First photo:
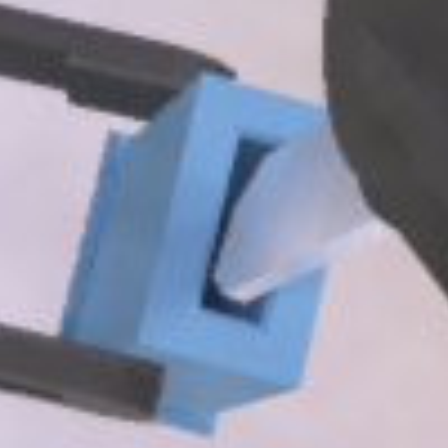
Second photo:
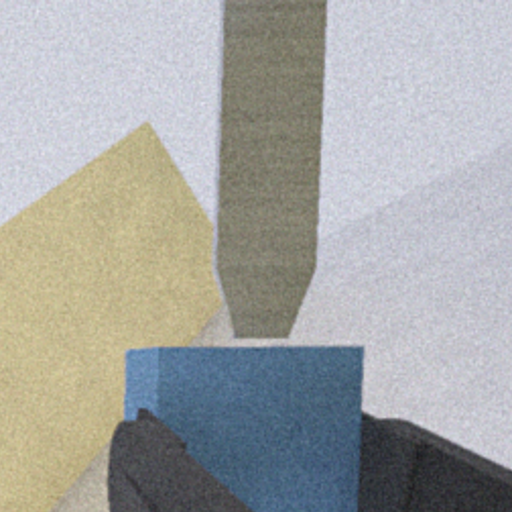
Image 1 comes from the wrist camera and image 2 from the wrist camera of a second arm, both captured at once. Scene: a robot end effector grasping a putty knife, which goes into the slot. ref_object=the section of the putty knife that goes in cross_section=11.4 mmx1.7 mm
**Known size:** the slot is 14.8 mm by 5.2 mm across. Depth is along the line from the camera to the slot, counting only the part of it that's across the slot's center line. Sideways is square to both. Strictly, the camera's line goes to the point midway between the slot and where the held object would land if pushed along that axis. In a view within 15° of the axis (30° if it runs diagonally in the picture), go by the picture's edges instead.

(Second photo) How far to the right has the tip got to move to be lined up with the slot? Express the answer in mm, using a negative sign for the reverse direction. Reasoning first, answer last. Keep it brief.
Tip at (261,338), slot at (238,347)
Gap along the axis ≈ 1.0 mm
Pushed straight in, it lands at (261,347)
Its miss has a component of 22.2 px to the right
Scale that way ≈ 9.09 px/mm
Offset = 22.2 / 9.09 = 2.4 mm
Answer: -2.4

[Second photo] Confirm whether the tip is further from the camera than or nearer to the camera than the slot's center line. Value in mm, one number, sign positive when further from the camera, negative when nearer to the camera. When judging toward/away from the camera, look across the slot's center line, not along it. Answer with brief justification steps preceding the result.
The second photo: tip at (261,338), slot at (238,347)
The first photo: tip at (229,244), slot at (251,228)
Let g be the gap along the axis, d the offset away from the second photo's camera, and s the offset to the right in the second photo
s ≈ 2.4 mm
In the second photo it looks 1.0 mm out along the axis: 1.0 g - 0.02 d = 1.0
In the first photo it looks 0.2 mm across the axis (down is positive): 0.92 d + 0.39 s = 0.2
Solving: g = 1.0 mm, d = -0.8 mm
Answer: -0.8

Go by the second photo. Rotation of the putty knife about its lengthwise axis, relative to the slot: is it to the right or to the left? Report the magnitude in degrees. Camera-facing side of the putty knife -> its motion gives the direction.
Left, 4 degrees
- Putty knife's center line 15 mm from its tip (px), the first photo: (279,215)
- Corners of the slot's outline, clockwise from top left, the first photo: (241,133), (301,151), (261,324), (199,307)
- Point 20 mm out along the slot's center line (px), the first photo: (322,186)
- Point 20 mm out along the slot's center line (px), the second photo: (244,172)
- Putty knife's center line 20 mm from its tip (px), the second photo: (267,160)
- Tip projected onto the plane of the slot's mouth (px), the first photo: (226,245)
